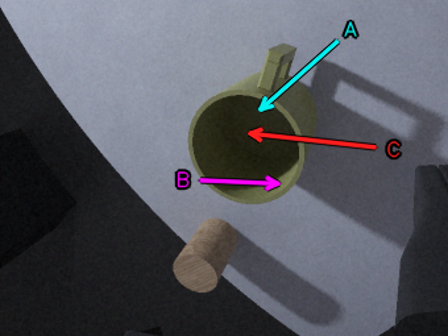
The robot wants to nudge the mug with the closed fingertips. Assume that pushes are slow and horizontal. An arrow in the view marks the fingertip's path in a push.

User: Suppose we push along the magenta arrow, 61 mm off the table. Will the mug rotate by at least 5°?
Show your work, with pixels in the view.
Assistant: The push goes from [201, 180] to [277, 183].
In the view, it goes mostly right.
The center of mass is at [263, 122]. Projected to the push's height, it's at [257, 129].
The push's line passes below the center of mass.
Pushing right, below the center of mass, turns it counterclockwise.
Answer: Yes.
